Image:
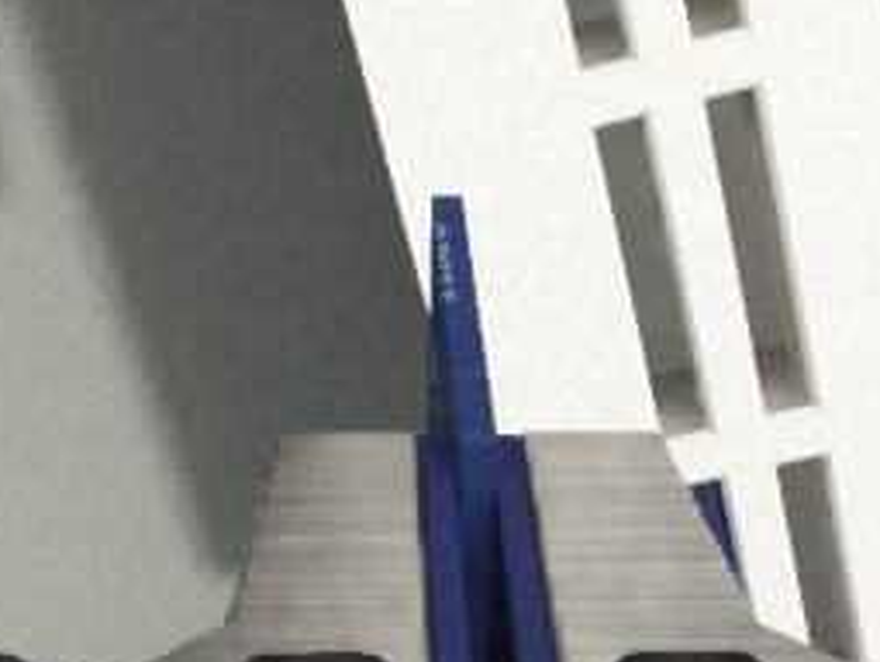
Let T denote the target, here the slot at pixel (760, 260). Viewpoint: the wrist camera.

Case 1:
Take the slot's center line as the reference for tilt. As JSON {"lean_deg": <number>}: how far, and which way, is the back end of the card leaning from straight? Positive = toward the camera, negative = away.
{"lean_deg": -6}
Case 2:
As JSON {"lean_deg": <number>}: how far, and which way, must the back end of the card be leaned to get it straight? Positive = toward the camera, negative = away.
{"lean_deg": 6}
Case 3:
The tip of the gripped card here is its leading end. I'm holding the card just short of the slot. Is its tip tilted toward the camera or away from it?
Toward the camera.
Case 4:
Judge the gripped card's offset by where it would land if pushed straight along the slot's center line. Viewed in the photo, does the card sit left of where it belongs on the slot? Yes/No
Yes
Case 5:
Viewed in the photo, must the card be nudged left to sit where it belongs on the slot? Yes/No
No
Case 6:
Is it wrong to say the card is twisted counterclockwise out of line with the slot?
Yes
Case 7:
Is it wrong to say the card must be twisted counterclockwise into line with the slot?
No
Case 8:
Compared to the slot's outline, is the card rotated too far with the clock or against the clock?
with
